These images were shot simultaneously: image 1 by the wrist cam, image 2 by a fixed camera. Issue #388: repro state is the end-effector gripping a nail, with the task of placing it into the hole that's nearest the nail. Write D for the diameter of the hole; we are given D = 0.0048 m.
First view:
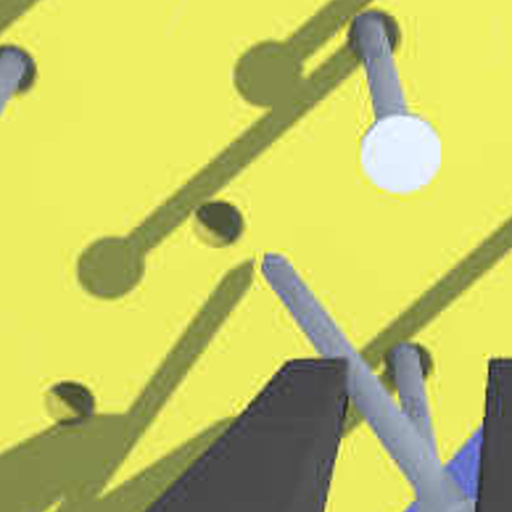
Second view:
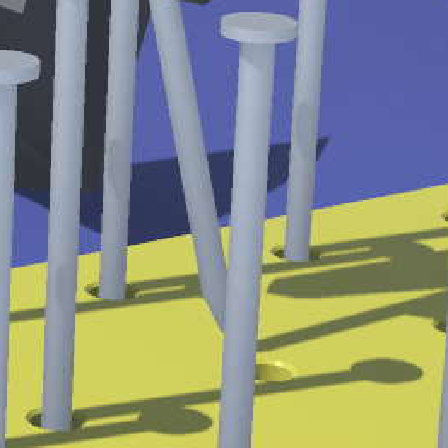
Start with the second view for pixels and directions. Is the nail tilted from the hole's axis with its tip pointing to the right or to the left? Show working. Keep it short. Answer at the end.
Tip at (223, 332)
30 mm back along its center line: (168, 27)
If it were straight, that would be at (241, 25)
The difference has a component of 72.2 px to the left
At about 11.04 px/mm, that's 72.2 / 11.04 = 6.5 mm
Its rear end leans asin(6.5 / 30) = 13° that way, so its tip points to the right
So: right
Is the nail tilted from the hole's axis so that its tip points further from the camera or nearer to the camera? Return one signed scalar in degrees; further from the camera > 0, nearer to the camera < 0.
-2
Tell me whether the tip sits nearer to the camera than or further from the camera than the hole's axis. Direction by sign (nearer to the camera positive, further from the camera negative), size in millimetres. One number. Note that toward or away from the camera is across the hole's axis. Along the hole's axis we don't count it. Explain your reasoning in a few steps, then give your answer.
The second view: tip at (223, 332), hole at (267, 370)
The first view: tip at (266, 254), hole at (216, 226)
Let g be the gap along the axis, d the offset away from the second view's camera, and s the offset to the right in the second view
s ≈ -4.3 mm
In the second view it looks 3.2 mm out along the axis: 0.93 g + 0.37 d = 3.2
In the first view it looks 2.3 mm out along the axis: 0.3 g + 0.91 d + 0.29 s = 2.3
Solving: g = 2.2 mm, d = 3.2 mm
So: -3.2
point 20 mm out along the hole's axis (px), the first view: (209, 295)
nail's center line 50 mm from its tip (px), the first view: (415, 458)
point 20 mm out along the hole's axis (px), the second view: (280, 166)
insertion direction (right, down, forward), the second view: [0.00, 0.97, 0.26]
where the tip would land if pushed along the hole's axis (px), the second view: (222, 354)
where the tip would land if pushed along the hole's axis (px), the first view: (266, 247)
